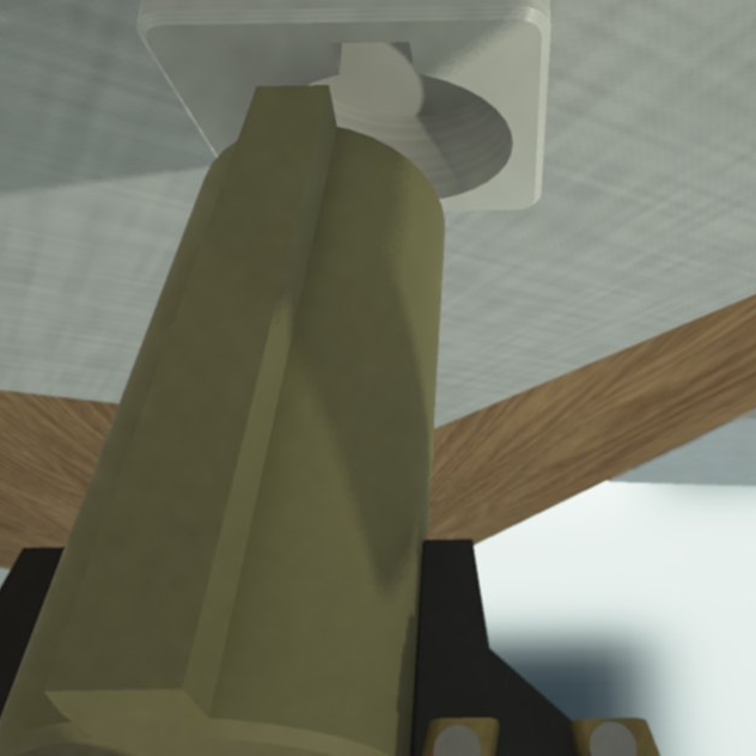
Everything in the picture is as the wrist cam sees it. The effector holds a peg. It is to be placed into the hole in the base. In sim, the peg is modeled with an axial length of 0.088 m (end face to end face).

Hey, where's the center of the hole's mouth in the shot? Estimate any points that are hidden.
(394, 144)
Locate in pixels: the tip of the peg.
(326, 218)
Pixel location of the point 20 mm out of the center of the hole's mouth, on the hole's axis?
(390, 244)
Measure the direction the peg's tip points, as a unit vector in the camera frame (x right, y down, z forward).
[-0.02, -0.73, 0.68]
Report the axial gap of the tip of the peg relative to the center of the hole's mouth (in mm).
15
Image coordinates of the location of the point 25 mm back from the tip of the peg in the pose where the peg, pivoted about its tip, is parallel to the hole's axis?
(315, 355)
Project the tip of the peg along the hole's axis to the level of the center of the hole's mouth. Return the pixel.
(331, 146)
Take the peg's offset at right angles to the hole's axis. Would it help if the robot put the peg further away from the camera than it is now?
No
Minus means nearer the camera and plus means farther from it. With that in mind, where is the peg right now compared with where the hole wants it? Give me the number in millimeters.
+2 mm
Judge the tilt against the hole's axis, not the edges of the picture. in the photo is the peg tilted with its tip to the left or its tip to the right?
right
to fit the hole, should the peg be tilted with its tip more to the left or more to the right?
left
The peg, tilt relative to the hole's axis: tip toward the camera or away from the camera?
away
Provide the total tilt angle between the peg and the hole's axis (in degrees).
21.1
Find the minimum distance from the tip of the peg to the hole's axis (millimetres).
11
